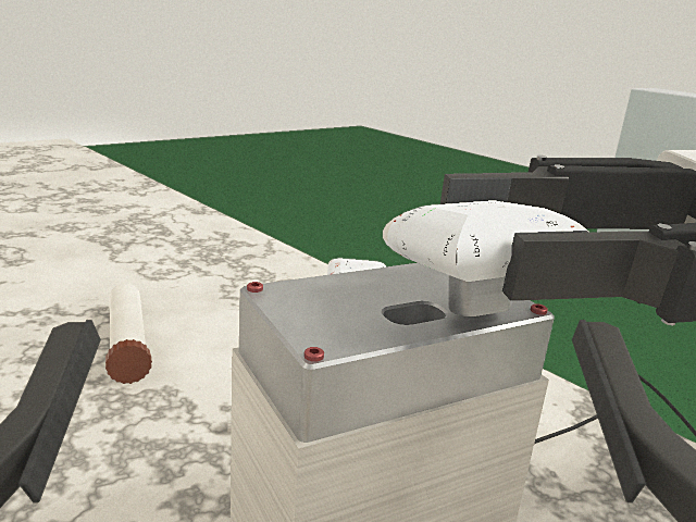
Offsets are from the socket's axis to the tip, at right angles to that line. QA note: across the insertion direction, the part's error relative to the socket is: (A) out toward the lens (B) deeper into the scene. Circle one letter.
B
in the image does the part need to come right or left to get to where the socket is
left
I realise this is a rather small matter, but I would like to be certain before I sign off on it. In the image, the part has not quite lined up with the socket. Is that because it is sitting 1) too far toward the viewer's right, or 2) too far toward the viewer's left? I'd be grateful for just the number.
1
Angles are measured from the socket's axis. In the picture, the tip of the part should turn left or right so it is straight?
left
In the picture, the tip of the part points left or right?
right
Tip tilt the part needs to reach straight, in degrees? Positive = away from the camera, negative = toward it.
+8°
